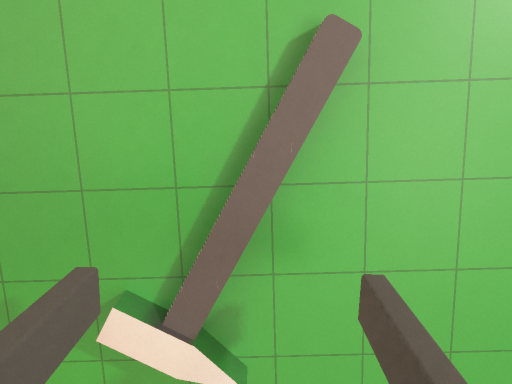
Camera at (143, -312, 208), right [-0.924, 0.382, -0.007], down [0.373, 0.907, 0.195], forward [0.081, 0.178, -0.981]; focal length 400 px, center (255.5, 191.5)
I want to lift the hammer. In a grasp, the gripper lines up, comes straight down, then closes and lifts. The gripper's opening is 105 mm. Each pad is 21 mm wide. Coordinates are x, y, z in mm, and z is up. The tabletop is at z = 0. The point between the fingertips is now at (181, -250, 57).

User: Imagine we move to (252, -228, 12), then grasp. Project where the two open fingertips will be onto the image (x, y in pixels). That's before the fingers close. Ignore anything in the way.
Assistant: (33, 336) and (227, 341)

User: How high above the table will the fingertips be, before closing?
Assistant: 12 mm

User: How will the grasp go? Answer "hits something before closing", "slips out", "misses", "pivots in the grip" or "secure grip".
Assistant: secure grip

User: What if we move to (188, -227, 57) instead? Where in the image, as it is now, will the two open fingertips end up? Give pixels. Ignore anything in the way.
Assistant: (110, 343) and (361, 350)

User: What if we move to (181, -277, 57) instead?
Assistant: (69, 230) and (335, 237)

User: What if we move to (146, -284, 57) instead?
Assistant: (142, 180) and (416, 187)

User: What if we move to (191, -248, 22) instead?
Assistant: (111, 269) and (323, 274)

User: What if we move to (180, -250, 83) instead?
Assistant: (73, 322) and (379, 329)

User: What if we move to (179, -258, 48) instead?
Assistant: (104, 262) and (351, 269)

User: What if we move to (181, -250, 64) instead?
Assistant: (93, 298) and (363, 305)
